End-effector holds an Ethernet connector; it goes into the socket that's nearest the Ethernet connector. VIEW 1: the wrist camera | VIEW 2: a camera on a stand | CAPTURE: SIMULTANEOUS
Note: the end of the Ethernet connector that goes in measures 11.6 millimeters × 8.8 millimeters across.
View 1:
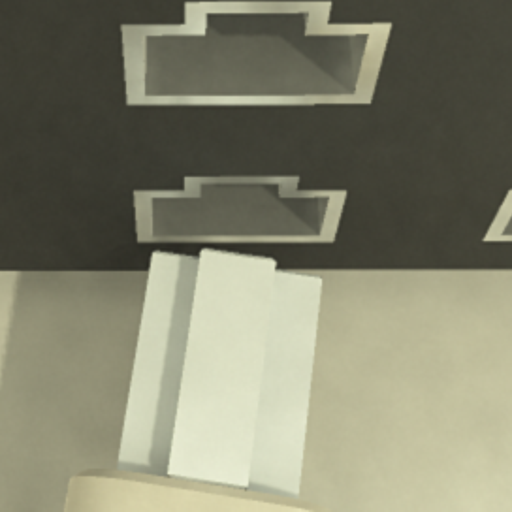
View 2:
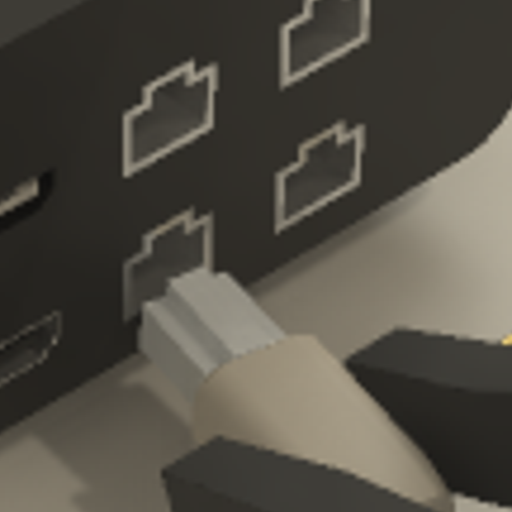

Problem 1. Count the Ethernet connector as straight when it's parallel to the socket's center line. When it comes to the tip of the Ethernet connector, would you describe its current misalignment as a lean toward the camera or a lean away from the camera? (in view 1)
Toward
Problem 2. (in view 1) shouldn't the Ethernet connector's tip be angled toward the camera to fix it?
no
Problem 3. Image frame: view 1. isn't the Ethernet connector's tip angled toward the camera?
yes
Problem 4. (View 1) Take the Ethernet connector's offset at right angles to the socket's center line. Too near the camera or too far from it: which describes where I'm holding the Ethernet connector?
Too far from it.
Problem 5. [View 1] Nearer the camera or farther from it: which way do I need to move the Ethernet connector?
Nearer the camera.
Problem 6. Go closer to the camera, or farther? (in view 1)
Closer.
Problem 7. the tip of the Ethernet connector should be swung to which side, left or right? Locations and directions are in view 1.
left
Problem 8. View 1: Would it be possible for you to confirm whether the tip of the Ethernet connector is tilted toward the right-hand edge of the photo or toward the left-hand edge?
It is tilted toward the right-hand edge.
